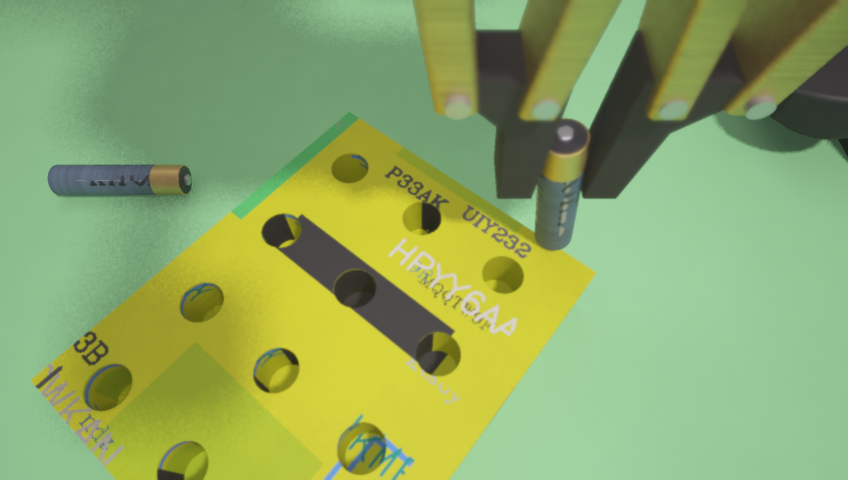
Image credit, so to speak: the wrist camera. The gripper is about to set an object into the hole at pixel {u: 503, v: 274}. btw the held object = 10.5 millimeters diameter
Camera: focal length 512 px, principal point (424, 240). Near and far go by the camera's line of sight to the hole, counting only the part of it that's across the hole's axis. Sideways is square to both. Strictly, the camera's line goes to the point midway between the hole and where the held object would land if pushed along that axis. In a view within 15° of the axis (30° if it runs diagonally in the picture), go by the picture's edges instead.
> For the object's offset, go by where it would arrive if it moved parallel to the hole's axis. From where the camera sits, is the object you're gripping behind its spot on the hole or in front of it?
Behind

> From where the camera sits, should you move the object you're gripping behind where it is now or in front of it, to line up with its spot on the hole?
In front

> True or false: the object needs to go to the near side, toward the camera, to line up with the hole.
True

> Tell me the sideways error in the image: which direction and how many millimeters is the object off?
Right, 9 mm

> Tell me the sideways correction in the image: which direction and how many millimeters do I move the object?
Left, 9 mm

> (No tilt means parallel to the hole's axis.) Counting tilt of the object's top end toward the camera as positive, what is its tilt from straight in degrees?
5°

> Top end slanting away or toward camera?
toward

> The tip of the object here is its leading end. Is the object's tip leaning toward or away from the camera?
It's leaning away from the camera.

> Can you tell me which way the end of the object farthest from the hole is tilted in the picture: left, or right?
Left

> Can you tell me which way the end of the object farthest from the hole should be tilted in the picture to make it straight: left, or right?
Right

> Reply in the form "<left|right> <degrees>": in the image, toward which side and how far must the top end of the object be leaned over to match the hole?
right 9
